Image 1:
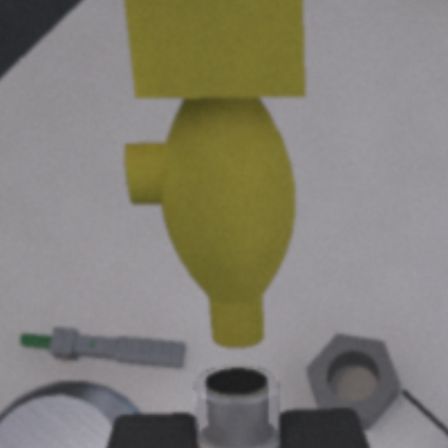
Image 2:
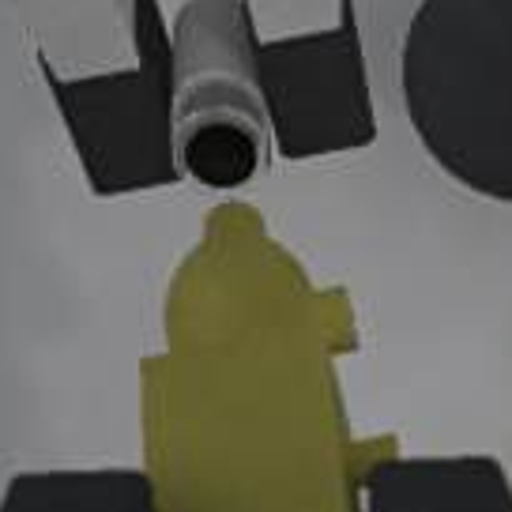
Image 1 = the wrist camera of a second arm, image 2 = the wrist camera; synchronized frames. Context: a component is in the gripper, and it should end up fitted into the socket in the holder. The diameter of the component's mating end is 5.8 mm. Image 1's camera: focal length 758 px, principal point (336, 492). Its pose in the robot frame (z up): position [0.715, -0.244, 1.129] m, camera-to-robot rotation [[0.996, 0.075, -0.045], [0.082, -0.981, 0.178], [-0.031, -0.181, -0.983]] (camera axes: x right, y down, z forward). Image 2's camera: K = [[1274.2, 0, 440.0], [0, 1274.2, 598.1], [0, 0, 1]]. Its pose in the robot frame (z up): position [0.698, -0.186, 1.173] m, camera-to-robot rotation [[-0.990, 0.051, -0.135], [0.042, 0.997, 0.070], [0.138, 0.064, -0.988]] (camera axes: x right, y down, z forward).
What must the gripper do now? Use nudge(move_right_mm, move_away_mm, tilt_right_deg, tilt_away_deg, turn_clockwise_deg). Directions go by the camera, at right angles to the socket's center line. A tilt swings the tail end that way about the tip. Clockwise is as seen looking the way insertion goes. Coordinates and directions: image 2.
nudge(-1.0, -5.8, -2, 0, 0)

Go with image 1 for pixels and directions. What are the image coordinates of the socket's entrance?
(236, 381)

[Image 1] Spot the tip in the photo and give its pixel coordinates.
(238, 338)

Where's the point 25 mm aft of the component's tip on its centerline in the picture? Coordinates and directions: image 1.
(220, 82)

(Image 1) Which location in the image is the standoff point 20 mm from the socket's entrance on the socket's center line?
(228, 181)

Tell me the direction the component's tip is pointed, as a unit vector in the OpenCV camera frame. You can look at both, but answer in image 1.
[-0.01, 0.83, 0.56]

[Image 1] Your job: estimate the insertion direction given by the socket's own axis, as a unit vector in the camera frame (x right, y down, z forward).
[-0.04, 0.82, 0.57]

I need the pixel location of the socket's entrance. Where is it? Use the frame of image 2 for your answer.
(221, 156)

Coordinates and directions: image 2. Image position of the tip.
(234, 226)

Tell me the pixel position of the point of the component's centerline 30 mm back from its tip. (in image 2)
(254, 440)

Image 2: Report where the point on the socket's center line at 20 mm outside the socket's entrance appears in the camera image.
(225, 285)

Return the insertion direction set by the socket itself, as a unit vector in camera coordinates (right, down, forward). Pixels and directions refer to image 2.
[-0.13, -0.75, 0.65]

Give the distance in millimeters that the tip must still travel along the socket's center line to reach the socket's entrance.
2 mm

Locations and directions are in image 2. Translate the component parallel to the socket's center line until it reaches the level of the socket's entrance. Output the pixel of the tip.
(233, 212)

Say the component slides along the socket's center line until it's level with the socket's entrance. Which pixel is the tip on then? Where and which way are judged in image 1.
(239, 357)

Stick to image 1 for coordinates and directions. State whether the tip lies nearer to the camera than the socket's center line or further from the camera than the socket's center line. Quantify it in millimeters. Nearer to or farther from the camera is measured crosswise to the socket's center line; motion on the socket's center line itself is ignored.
Further, 6 mm
